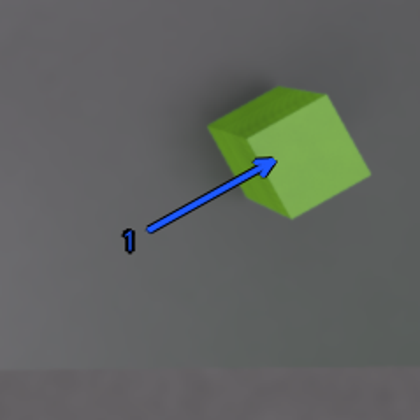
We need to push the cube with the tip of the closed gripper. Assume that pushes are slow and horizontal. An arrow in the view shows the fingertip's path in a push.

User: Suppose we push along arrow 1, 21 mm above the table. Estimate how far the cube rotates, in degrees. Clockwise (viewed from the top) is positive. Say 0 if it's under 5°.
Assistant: 0
